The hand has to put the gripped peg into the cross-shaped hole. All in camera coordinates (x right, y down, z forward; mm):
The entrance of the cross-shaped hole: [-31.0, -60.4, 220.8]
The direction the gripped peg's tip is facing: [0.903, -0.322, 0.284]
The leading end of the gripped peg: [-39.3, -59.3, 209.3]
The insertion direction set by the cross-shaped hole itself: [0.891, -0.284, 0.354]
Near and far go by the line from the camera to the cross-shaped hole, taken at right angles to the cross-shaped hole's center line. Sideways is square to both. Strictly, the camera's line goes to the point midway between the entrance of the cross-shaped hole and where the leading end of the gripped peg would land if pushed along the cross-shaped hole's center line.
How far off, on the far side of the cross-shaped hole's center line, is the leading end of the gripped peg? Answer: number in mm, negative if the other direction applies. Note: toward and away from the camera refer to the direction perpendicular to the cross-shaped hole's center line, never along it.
-7.0
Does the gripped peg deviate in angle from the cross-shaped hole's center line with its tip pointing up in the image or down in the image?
Up
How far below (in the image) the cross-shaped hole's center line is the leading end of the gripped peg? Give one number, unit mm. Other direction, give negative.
-3.8
